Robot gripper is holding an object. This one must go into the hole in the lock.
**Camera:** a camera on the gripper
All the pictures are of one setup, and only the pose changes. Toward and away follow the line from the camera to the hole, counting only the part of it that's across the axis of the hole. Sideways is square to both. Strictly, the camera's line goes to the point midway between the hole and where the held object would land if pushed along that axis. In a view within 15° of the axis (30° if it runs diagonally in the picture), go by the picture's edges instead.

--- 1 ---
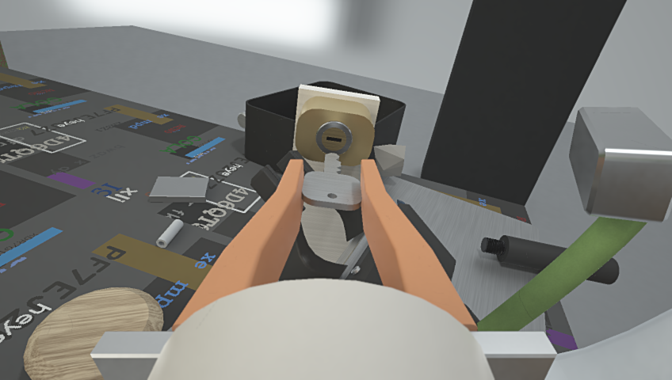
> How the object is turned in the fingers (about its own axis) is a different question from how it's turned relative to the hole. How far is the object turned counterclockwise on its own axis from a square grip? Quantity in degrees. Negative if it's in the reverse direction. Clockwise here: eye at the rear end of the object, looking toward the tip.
-9
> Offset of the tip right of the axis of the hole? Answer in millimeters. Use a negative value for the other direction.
0.0
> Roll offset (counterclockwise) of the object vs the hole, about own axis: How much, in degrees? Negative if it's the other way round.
0
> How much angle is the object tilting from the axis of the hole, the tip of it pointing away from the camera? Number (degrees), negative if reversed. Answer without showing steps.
0
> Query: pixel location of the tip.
x=333, y=154
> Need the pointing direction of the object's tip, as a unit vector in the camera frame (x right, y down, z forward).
[0.00, -0.49, 0.87]

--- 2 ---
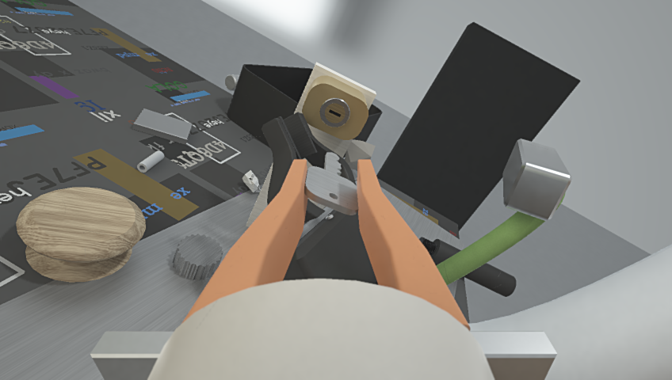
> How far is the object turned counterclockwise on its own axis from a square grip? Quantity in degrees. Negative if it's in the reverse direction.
-26
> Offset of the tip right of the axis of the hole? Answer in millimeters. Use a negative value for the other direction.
0.0
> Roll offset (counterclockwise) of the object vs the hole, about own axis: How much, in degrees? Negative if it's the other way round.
0
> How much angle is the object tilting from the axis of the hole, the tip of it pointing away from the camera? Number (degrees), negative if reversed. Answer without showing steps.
0
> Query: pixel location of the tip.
x=333, y=154
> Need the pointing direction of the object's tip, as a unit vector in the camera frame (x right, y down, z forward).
[0.00, -0.49, 0.87]

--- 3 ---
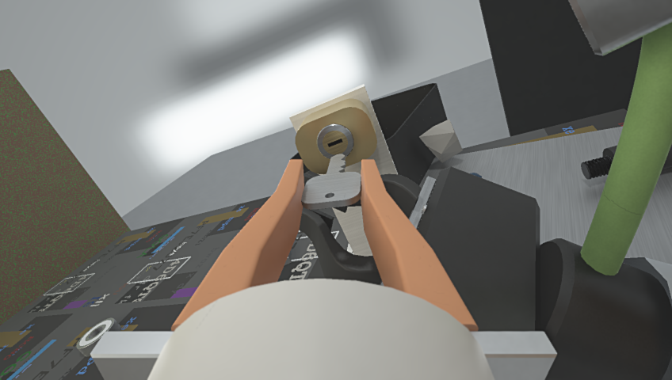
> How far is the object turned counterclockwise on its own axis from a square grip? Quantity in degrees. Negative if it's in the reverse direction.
11
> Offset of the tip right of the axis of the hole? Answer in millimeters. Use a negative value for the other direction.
3.4
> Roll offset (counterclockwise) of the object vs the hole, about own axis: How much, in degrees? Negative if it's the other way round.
-12
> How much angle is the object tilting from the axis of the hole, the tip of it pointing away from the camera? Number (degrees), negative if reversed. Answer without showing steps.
-5
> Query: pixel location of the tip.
x=339, y=155
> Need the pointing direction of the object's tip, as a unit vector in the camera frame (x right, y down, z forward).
[0.09, -0.48, 0.88]

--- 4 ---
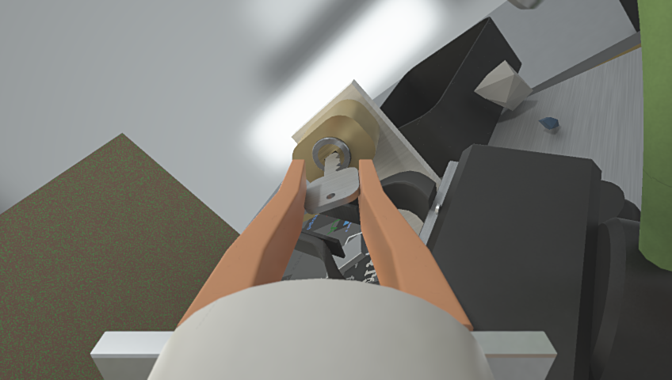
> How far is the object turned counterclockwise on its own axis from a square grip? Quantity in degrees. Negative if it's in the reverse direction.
23
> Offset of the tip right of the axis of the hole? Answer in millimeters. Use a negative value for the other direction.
0.8
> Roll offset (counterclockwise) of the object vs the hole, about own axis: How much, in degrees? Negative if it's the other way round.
-20
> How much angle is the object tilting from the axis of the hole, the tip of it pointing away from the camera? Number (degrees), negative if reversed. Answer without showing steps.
6
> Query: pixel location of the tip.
x=333, y=154
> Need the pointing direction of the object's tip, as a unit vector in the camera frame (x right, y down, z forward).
[0.00, -0.49, 0.87]
